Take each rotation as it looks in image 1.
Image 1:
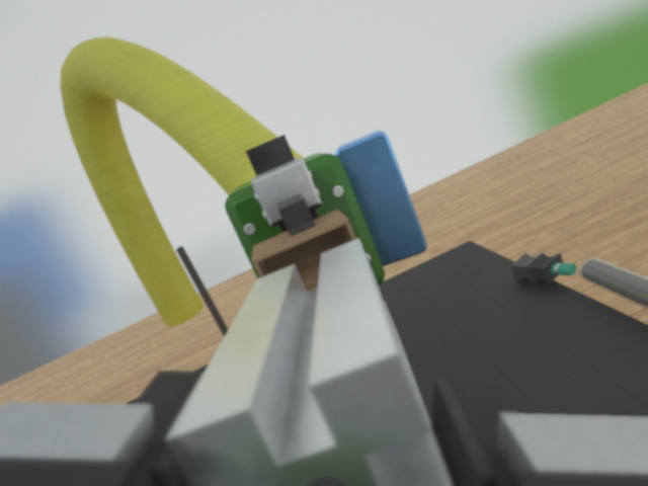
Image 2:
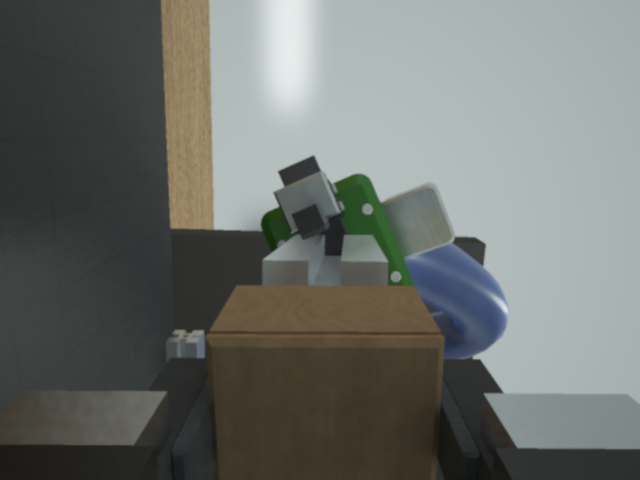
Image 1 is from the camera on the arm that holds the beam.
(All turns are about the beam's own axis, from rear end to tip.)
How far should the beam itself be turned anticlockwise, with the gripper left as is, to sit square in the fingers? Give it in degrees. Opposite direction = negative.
-24
